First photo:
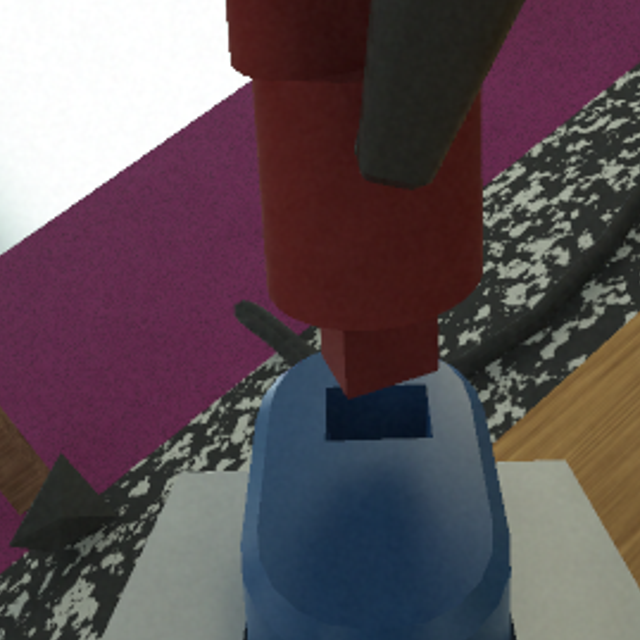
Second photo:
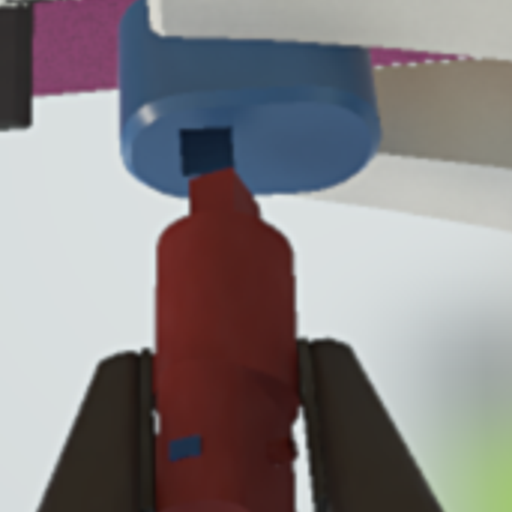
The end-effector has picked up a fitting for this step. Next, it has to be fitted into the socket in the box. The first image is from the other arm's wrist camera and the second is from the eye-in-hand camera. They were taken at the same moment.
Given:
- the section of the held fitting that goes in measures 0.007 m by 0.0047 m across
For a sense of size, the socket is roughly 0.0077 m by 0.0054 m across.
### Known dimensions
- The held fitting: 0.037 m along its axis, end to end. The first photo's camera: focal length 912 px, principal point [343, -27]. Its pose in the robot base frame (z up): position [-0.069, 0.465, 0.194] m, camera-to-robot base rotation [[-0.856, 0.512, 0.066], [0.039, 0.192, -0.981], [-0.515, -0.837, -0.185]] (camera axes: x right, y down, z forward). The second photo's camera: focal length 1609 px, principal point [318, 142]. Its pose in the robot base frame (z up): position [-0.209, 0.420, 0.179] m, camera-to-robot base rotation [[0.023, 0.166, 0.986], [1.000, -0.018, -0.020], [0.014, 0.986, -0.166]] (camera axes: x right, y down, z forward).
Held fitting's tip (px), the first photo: [379, 365]
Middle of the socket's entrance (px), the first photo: [377, 411]
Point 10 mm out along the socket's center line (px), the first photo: [373, 295]
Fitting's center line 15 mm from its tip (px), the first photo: [371, 170]
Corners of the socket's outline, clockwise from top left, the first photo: [326, 387], [426, 384], [432, 437], [325, 441]
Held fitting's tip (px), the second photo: [225, 191]
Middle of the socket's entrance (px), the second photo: [207, 151]
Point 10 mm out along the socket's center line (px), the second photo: [211, 233]
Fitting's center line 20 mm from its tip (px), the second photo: [227, 369]
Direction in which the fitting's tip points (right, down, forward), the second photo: [-0.04, -0.79, 0.61]
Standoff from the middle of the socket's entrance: 5 mm
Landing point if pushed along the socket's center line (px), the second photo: [222, 149]
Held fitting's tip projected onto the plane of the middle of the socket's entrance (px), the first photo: [382, 427]
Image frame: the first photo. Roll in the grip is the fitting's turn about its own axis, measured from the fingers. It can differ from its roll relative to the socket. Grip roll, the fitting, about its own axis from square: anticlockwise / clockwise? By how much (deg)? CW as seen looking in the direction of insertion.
22 degrees anticlockwise
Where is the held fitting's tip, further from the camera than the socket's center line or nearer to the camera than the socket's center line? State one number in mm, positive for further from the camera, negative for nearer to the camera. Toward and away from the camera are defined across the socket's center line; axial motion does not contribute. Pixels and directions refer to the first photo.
-2
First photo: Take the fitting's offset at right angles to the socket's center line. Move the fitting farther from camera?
Yes
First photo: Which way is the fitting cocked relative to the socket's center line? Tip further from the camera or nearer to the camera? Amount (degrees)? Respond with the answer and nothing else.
2 degrees nearer
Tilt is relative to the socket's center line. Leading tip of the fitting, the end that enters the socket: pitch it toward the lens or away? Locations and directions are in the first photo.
Away
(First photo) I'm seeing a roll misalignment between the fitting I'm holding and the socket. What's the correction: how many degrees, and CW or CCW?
22° CW
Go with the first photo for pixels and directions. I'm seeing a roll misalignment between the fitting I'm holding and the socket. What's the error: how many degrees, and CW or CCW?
22° CCW
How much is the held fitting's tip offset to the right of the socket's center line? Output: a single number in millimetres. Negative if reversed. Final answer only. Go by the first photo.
0
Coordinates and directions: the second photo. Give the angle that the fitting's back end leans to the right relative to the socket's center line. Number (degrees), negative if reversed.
-2
